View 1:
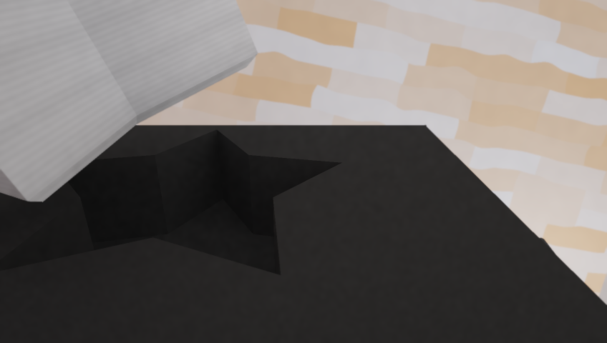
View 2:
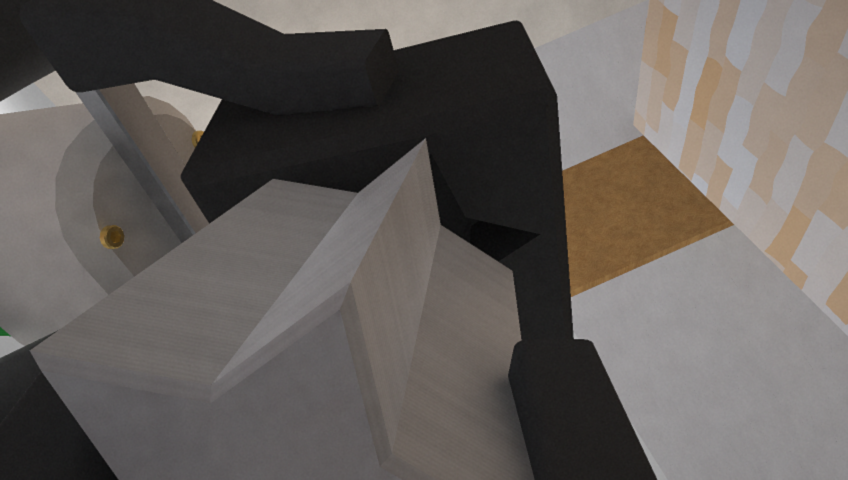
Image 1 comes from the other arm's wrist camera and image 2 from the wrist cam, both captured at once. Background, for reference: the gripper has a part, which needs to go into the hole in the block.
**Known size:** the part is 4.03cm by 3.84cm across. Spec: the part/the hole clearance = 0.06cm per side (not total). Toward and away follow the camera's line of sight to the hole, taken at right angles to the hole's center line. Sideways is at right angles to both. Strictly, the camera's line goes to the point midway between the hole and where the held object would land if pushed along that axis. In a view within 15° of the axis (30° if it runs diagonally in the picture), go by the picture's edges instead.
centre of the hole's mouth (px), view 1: [184, 183]
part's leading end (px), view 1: [83, 133]
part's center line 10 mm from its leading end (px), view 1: [23, 46]
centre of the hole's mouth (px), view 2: [419, 257]
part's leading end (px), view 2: [381, 258]
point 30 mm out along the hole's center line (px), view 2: [424, 400]
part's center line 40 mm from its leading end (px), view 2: [307, 424]
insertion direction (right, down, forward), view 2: [-0.02, -0.66, 0.75]
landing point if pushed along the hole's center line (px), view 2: [382, 225]
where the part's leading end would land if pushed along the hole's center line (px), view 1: [100, 200]

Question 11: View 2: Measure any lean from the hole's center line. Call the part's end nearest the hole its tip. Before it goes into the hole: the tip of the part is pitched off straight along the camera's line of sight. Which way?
Away from the lens

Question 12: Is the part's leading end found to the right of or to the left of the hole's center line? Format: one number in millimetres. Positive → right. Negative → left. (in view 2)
-6.6

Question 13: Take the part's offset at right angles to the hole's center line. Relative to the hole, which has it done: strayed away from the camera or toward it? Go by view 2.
toward

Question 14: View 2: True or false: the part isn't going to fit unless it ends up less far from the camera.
False

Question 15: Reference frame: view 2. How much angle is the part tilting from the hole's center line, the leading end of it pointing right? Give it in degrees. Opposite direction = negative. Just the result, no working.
8

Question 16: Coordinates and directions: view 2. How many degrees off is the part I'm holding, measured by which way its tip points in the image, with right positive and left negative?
8°

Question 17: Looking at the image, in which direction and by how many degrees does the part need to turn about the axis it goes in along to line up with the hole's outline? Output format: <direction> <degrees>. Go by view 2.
counterclockwise 15

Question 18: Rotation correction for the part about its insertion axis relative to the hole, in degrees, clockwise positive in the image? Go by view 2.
-15
